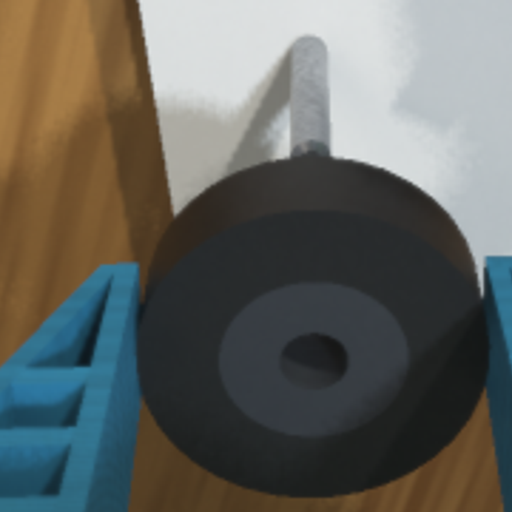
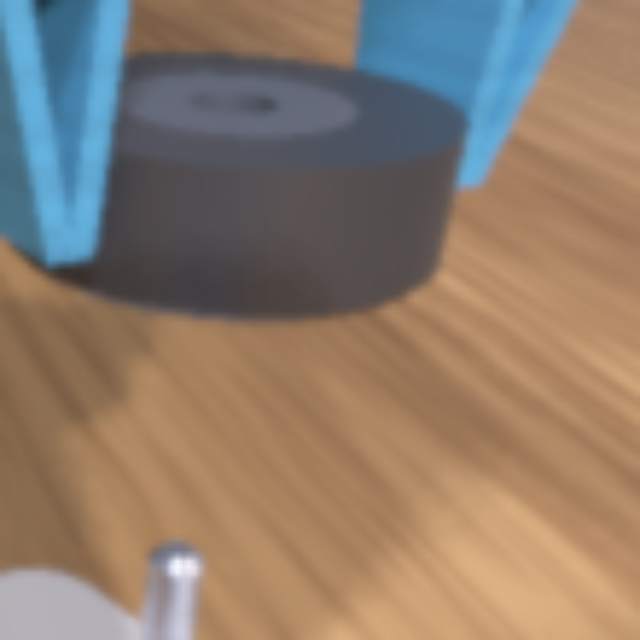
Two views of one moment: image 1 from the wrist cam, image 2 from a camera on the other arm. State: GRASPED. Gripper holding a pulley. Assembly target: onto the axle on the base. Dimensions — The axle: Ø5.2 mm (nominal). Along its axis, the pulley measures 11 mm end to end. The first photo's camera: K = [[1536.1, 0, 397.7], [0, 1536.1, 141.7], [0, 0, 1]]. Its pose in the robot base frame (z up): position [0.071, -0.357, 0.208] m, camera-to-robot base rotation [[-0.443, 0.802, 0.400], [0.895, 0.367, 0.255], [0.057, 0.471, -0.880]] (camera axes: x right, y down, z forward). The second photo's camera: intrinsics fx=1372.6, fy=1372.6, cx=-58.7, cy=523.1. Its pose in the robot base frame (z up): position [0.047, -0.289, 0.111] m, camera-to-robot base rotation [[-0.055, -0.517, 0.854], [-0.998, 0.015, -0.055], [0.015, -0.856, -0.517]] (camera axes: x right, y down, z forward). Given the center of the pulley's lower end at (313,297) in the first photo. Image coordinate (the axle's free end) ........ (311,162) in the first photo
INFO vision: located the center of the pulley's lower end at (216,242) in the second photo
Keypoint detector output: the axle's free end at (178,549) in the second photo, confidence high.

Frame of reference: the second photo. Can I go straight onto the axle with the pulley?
Yes. It's lined up and straight, so slide it straight on.
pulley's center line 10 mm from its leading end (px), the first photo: (314,354)
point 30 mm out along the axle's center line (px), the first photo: (313,300)
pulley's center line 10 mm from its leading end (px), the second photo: (231,118)
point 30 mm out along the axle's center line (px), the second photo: (216,237)
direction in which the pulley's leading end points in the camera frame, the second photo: [-0.02, 0.86, 0.52]
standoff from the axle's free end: 30 mm
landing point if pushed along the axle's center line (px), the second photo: (178,549)
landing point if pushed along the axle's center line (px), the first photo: (311,162)
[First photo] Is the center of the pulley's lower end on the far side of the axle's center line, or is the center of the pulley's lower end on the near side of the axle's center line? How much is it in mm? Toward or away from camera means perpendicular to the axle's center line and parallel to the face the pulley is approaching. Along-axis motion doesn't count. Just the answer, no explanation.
0 mm
